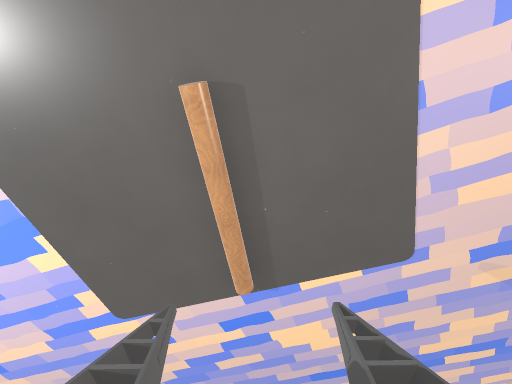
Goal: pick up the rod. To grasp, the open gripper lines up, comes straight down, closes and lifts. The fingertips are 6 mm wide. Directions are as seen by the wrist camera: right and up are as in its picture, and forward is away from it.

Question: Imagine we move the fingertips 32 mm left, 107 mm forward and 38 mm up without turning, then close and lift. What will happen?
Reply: It's held firmly, and lifts cleanly.

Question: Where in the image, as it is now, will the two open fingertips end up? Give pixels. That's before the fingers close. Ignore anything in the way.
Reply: [178, 215] and [263, 214]

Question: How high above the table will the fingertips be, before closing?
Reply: 9 mm
